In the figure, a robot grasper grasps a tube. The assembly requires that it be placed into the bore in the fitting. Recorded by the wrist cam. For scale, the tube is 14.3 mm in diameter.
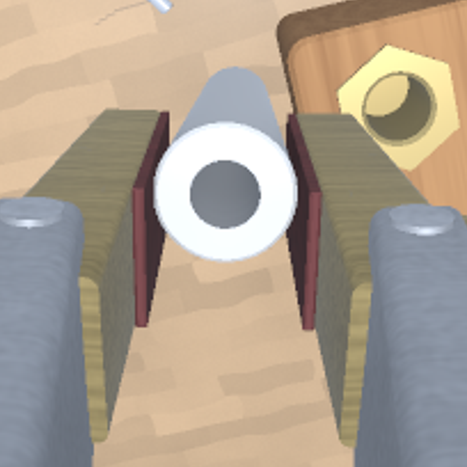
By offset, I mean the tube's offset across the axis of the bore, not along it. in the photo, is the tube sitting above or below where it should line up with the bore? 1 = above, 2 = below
1
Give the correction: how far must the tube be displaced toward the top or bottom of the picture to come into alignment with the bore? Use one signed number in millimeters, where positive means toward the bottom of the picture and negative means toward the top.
+3.8 mm
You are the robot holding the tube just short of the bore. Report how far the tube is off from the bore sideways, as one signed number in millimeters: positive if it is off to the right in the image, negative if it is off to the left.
-37.0 mm
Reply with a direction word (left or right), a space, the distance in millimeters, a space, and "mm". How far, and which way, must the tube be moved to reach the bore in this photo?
right 37.0 mm
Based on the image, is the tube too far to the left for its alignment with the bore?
Yes
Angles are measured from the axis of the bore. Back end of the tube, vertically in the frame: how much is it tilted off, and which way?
7°, up
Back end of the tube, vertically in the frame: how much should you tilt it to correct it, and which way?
7°, down
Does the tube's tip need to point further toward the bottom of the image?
No
